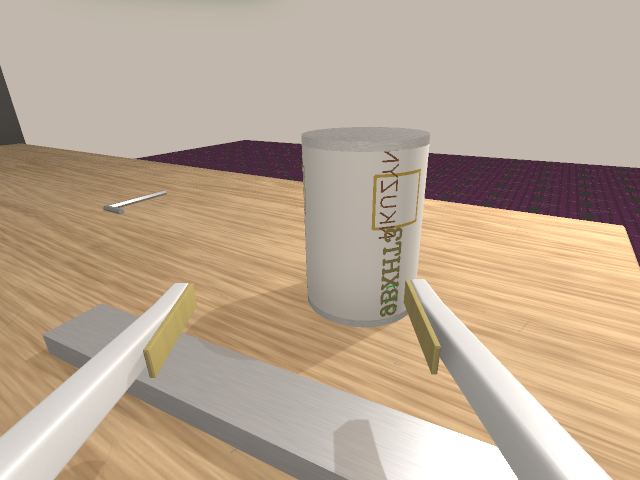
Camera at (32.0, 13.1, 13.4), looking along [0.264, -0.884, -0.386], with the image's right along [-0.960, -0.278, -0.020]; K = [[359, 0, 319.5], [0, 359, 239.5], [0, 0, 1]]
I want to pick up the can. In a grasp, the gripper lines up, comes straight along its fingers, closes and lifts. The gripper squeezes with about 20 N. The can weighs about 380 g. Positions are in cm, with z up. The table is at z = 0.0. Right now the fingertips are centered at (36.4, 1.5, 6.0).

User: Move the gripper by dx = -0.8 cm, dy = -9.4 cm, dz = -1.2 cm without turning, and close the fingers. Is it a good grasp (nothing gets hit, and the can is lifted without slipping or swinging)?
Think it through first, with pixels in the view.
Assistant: Open fingertips: (295, 236) and (425, 234)
Their height above the table: 4.8 cm
Way in: clear.
The fingers overlap it by 3.1 cm from their tips.
Width at the pads: 7.2 cm
Once gripped, the pads press on it about 10° from head-on.
Weight: about 380 g
Center of mass: (362, 221)
The pads can hold that.
Answer: Yes.
